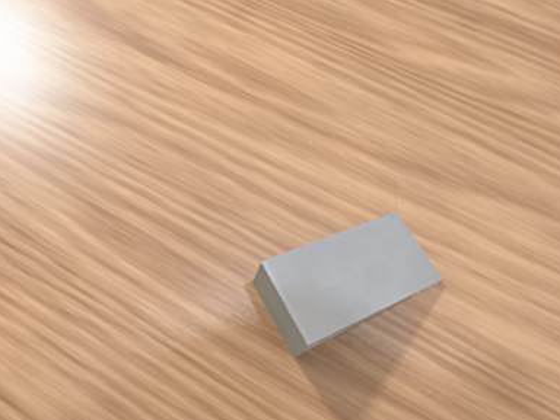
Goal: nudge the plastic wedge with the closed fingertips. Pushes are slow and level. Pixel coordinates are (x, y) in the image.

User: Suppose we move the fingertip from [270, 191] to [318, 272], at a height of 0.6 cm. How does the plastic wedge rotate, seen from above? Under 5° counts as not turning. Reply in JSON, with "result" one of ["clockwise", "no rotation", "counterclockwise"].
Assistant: {"result": "no rotation"}
